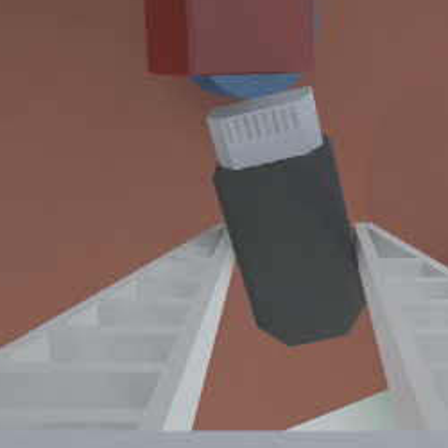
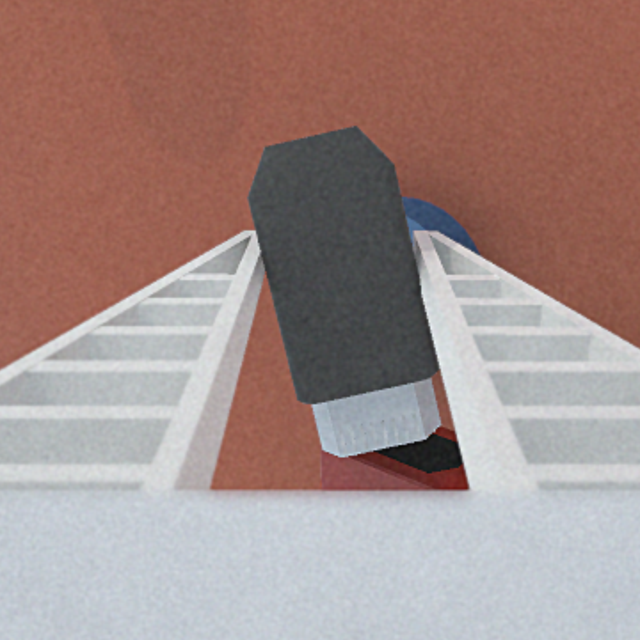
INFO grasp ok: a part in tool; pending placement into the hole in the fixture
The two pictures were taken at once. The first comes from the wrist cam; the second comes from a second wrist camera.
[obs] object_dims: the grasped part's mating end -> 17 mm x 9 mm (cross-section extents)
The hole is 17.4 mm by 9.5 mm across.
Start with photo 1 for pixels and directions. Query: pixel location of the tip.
[258, 103]
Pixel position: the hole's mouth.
[232, 73]
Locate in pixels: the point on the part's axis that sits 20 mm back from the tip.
[288, 216]
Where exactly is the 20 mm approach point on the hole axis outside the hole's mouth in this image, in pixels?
[236, 193]
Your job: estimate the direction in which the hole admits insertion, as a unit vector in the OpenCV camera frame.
[-0.01, -0.97, -0.25]
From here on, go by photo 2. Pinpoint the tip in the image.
[382, 436]
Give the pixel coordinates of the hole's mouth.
[410, 444]
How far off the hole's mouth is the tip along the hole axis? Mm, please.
4.5 mm
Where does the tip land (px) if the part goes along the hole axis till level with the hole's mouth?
[381, 464]
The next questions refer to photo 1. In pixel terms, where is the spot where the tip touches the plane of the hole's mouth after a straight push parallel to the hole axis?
[258, 74]
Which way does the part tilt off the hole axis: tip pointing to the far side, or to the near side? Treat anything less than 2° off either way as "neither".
Near side
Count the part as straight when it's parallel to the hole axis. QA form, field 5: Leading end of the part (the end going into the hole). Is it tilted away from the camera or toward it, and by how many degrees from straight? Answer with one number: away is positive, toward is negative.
-8°
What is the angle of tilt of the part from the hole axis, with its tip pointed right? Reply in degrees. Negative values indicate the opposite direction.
-13
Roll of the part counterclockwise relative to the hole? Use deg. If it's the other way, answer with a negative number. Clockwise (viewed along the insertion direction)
38
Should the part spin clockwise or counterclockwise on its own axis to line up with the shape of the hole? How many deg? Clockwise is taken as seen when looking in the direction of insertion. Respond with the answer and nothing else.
38° clockwise
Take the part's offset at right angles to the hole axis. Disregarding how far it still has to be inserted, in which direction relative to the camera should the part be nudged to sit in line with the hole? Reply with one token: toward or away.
away
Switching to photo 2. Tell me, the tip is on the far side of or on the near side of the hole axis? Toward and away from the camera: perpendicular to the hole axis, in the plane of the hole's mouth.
Near side
